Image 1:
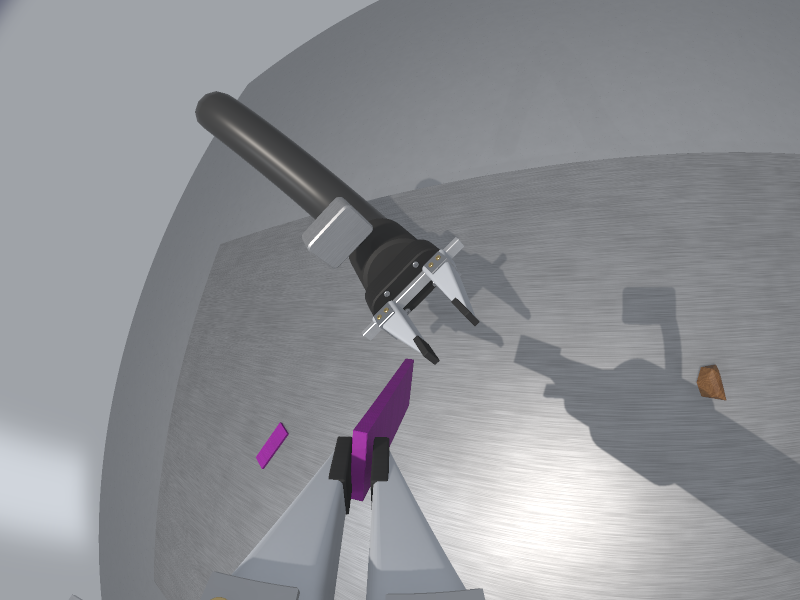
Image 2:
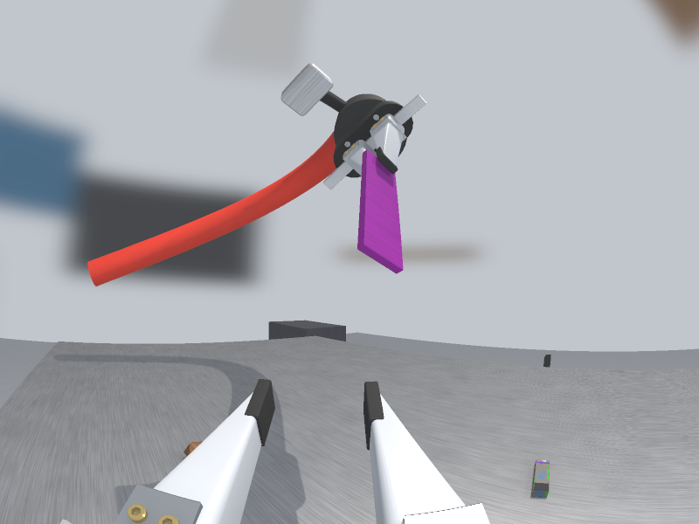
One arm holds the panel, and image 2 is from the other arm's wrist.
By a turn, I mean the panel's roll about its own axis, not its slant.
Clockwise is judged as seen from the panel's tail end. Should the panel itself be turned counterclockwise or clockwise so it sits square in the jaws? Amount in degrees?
Counterclockwise, 5°
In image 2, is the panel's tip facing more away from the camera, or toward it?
Toward
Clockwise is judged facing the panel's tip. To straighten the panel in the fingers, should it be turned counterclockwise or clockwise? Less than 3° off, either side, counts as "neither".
Clockwise
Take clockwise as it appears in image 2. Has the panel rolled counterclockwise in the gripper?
Yes
